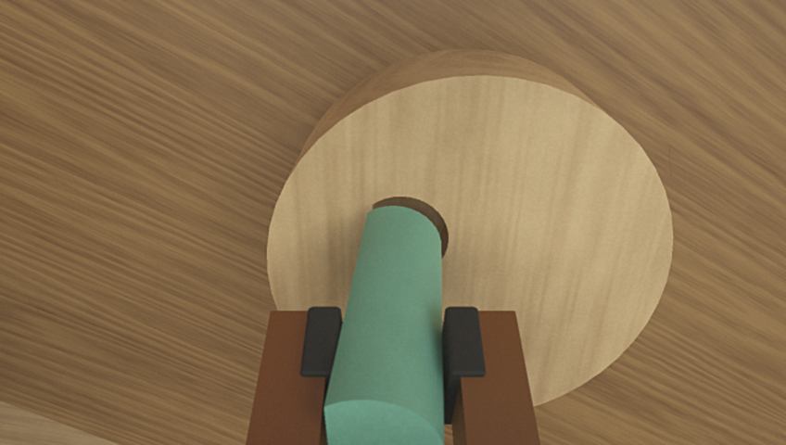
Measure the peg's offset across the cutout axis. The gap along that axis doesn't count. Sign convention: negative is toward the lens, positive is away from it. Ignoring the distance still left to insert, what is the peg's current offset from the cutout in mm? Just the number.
-0.8

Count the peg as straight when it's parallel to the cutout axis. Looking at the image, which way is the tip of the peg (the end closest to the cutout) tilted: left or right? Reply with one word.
right

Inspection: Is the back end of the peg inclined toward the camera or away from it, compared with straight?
The back end is inclined 3° away from the camera.

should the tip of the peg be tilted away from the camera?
yes

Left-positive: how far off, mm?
1.8 mm

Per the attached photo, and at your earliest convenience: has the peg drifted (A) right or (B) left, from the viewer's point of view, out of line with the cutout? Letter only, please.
B
